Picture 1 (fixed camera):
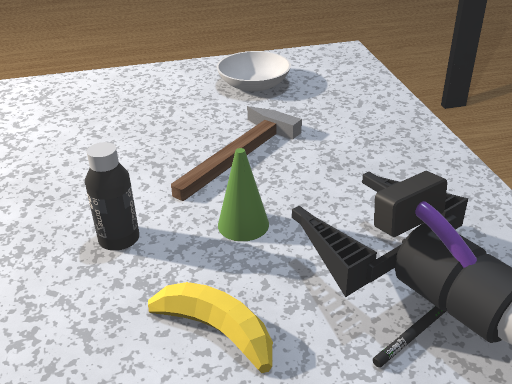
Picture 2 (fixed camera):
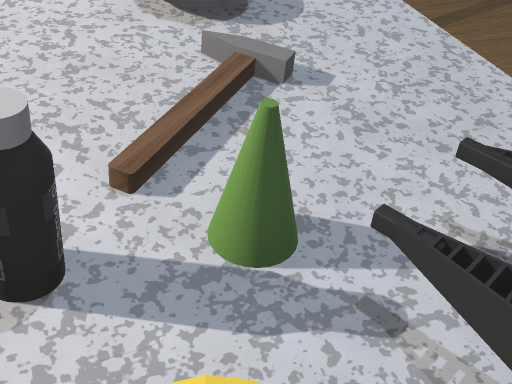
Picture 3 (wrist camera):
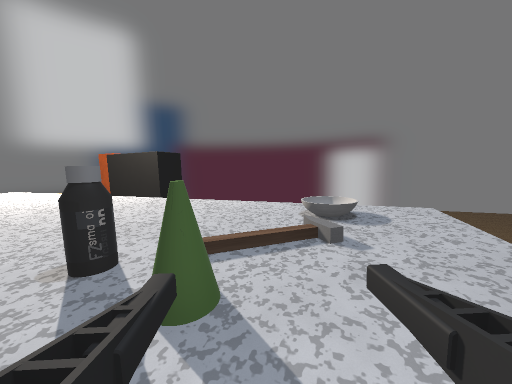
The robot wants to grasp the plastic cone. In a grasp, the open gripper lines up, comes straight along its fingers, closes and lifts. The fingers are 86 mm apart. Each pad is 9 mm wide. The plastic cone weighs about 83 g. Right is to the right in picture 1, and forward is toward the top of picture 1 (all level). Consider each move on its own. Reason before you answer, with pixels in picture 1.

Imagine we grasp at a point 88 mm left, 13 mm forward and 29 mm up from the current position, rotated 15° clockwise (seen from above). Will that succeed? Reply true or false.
Open fingertips: (203, 174) and (283, 155)
Their height above the table: 81 mm
Way in: clear.
The fingers overlap it by 4 mm from their tips.
They meet a corner or a slope.
That's too steep for friction to hold.
Answer: false

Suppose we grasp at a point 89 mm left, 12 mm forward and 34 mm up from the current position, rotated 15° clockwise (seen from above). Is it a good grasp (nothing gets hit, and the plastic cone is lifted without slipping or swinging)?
Open fingertips: (201, 170) and (282, 151)
Their height above the table: 86 mm
Way in: clear.
The fingers overlap it by 2 mm from their tips.
They meet a corner or a slope.
That's too steep for friction to hold.
Answer: No
